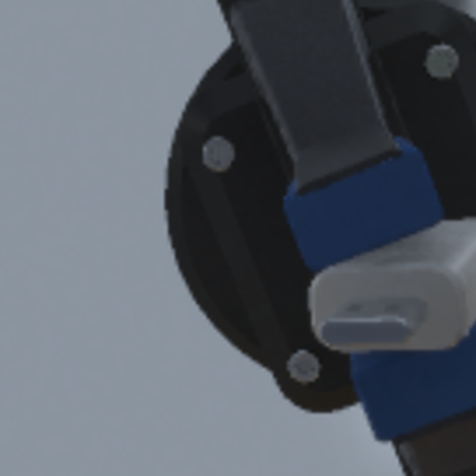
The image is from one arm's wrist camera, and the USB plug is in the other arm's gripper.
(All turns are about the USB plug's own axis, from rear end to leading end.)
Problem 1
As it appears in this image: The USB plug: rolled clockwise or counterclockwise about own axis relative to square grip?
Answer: Clockwise
